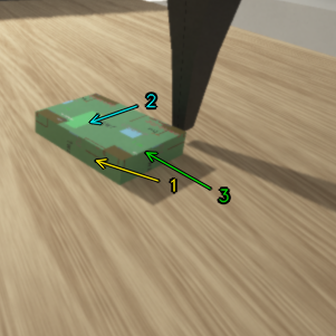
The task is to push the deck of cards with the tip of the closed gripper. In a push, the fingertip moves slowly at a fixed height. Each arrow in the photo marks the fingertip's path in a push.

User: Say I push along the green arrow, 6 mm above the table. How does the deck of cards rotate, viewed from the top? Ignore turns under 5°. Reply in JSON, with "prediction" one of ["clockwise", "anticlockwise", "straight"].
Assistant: {"prediction": "straight"}
